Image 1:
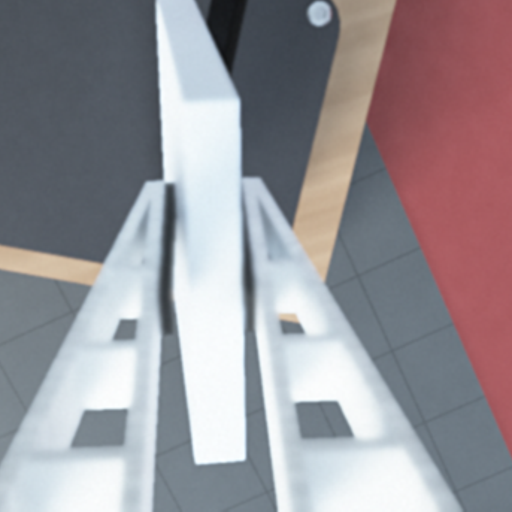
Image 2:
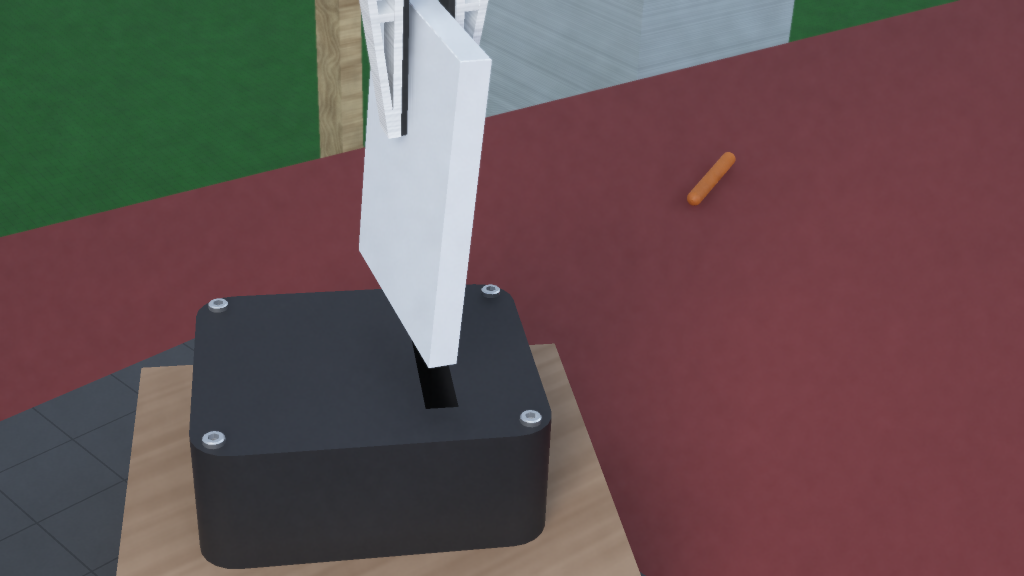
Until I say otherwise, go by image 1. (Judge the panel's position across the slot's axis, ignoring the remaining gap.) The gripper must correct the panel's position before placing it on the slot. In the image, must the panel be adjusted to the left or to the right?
To the right

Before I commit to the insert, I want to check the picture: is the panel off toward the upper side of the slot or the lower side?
It's off toward the upper side in the picture.

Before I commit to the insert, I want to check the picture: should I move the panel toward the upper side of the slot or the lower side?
Move it toward the lower side in the picture.

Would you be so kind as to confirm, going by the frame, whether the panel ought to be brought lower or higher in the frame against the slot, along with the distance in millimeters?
Lower, 1 mm

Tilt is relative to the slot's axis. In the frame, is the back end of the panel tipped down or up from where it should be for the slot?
down

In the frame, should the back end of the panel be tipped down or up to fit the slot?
up

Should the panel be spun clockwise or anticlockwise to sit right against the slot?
clockwise

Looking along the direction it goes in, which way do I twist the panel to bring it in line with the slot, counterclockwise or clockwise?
Twist it 14° clockwise.

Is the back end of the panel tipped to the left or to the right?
right

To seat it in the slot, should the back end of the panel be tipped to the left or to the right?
left

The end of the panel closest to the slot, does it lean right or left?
It leans left.
